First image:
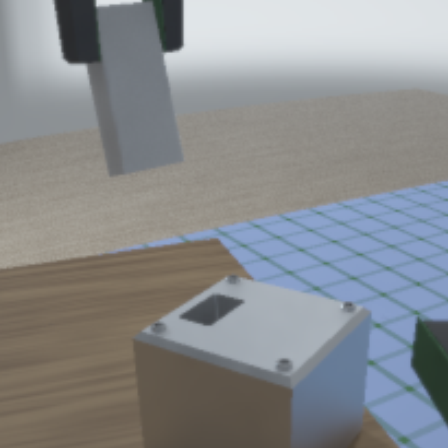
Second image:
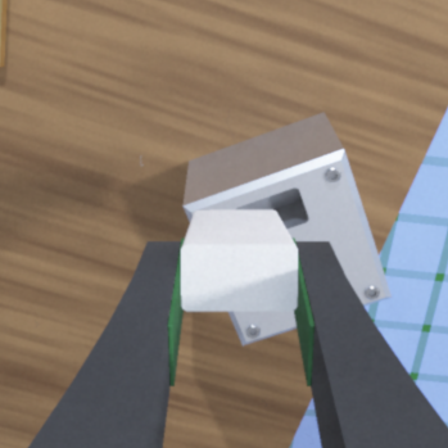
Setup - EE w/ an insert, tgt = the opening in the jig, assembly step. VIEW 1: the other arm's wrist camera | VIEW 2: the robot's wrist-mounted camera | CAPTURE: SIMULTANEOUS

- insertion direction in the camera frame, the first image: [0.05, 0.90, 0.43]
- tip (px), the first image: x=146, y=169
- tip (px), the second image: x=235, y=234
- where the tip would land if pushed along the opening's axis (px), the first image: x=157, y=305

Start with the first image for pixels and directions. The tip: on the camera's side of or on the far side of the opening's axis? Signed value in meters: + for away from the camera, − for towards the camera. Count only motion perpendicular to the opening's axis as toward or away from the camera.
+0.0047

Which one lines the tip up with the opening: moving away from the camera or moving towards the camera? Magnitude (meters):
0.0047 m towards
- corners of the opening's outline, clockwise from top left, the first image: x=176, y=317, x=214, y=292, x=246, y=300, x=209, y=326
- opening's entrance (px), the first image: x=212, y=309
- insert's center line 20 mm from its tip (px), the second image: x=236, y=249

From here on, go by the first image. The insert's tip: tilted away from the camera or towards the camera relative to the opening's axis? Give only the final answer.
towards

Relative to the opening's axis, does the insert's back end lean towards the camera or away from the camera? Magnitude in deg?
13 deg away
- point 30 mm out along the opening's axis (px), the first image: x=208, y=214

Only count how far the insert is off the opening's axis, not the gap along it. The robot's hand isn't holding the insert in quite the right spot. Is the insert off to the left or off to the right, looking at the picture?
It's off to the left.
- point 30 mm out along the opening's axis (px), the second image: x=279, y=259
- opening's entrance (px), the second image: x=272, y=215
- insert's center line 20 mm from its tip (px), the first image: x=132, y=100
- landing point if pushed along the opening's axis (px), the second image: x=232, y=174

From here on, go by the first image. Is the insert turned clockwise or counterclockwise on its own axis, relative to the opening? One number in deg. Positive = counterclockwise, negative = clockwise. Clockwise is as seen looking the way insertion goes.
-20
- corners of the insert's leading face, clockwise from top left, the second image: x=193, y=210, x=277, y=210, x=277, y=258, x=193, y=258

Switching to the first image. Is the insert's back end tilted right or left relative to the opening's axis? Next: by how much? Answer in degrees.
8 deg left

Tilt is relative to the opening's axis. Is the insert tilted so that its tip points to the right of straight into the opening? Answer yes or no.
yes

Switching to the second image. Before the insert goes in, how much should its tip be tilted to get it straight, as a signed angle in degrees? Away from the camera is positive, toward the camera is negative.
-15°

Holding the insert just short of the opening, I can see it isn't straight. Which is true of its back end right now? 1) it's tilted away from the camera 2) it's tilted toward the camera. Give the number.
2

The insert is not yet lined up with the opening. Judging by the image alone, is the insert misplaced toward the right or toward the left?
Toward the left
